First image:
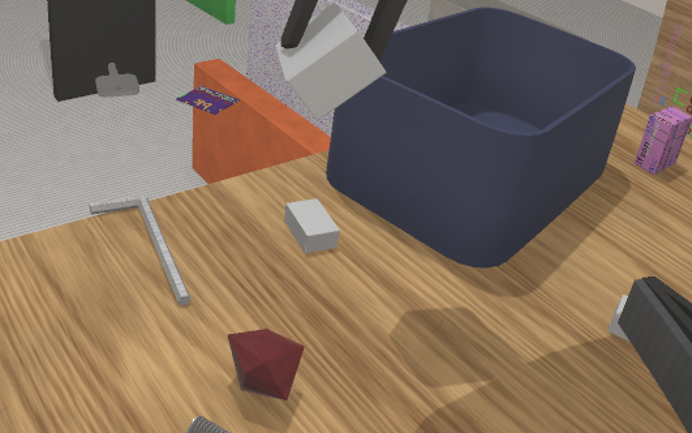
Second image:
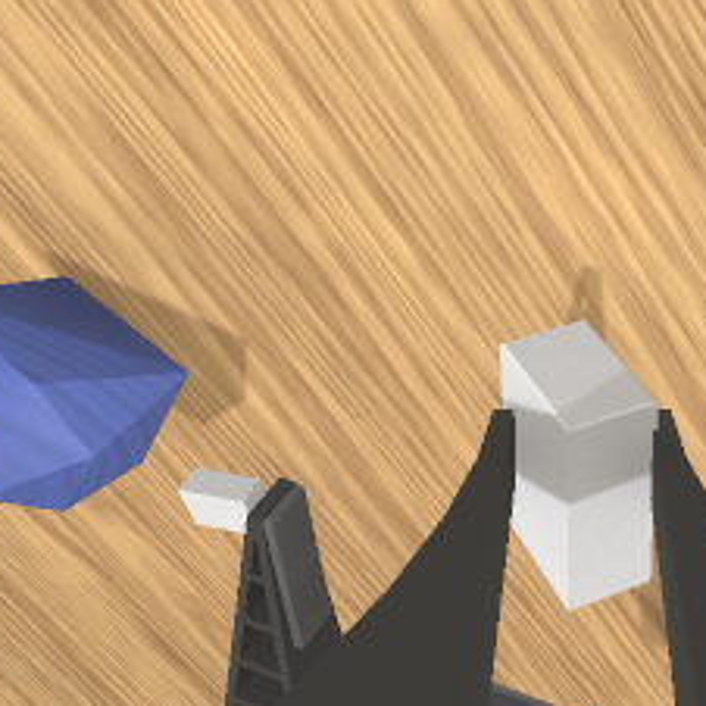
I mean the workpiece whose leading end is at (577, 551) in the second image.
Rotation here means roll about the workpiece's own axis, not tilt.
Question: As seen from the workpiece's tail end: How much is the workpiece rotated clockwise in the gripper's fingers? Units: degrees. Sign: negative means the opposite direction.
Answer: -27
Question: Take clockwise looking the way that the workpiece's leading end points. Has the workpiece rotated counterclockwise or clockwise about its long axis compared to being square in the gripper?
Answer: Counterclockwise
